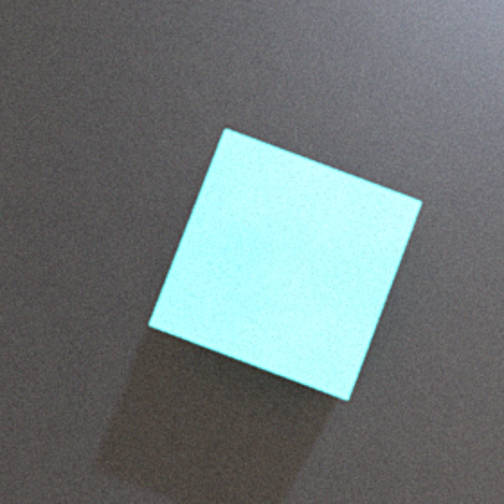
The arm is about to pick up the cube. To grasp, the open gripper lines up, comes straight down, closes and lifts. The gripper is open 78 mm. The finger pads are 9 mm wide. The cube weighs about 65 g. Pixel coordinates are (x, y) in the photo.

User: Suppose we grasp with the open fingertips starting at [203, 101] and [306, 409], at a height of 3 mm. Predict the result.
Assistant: It's held firmly, and lifts cleanly.
